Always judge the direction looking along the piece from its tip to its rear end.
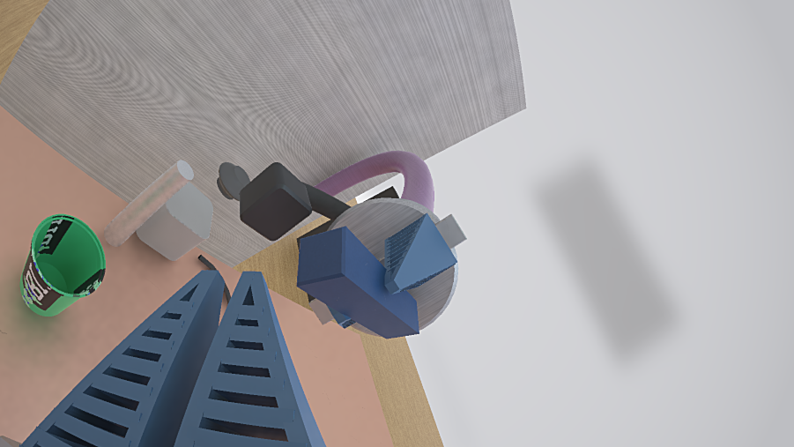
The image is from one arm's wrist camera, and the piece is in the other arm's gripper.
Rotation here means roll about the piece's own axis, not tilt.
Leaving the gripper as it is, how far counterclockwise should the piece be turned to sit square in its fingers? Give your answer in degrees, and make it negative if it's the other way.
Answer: 18
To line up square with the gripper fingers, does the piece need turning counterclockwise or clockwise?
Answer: Counterclockwise
